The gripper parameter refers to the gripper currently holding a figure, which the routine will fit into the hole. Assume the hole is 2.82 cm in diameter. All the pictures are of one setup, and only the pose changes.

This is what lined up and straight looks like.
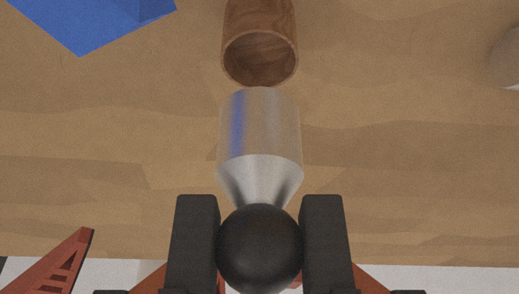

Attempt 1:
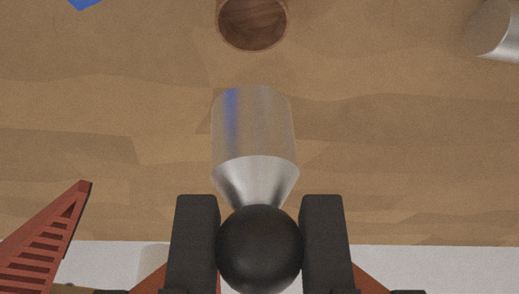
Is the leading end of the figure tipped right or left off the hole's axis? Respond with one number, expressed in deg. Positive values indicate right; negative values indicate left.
-2
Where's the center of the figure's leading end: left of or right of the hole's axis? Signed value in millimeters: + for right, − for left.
-1

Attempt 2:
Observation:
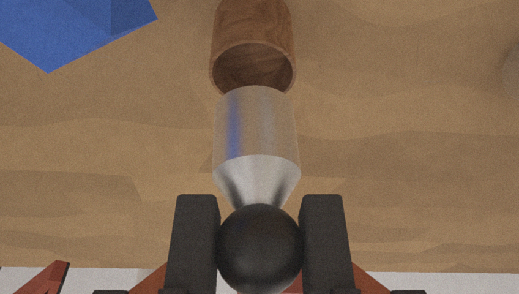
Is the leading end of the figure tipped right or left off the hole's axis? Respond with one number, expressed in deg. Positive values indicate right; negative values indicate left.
-2
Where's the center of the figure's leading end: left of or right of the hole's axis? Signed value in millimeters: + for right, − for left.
1

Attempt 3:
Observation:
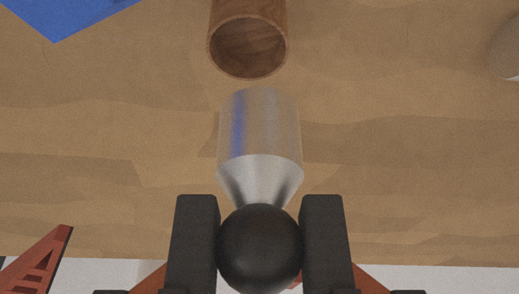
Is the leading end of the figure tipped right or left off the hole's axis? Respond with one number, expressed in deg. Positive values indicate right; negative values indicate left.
0
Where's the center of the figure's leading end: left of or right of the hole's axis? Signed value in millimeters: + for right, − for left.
4

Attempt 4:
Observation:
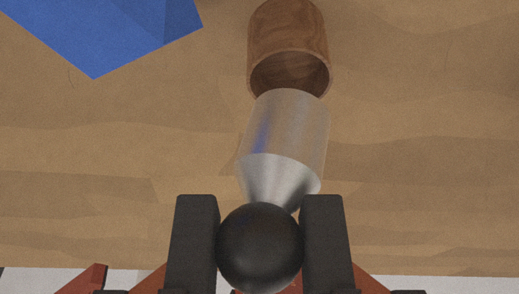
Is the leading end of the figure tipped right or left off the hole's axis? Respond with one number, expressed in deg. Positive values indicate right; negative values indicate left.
13
